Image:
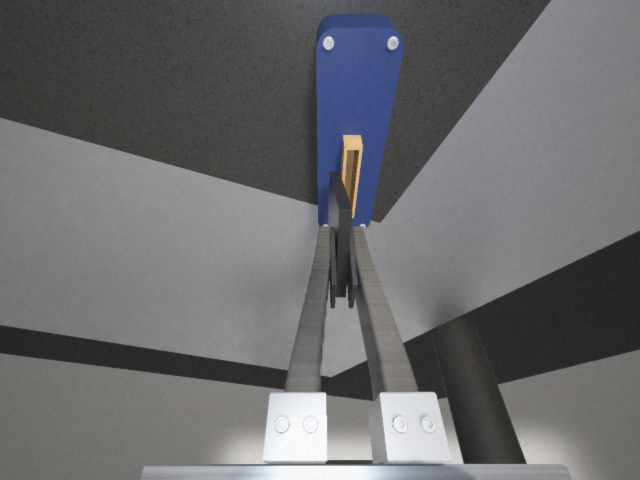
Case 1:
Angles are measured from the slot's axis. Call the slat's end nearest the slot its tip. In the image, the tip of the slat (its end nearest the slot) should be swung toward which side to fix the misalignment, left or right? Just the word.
right
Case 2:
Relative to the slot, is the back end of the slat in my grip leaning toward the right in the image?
Yes
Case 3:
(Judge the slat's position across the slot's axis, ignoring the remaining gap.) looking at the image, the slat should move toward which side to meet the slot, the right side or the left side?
the right side
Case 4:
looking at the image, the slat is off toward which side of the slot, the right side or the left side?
the left side
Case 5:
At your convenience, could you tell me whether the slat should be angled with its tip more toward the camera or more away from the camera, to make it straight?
Toward
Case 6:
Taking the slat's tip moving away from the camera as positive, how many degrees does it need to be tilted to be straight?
-17°
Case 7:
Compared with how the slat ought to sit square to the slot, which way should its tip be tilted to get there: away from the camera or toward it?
Toward it
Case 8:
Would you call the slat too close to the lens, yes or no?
No
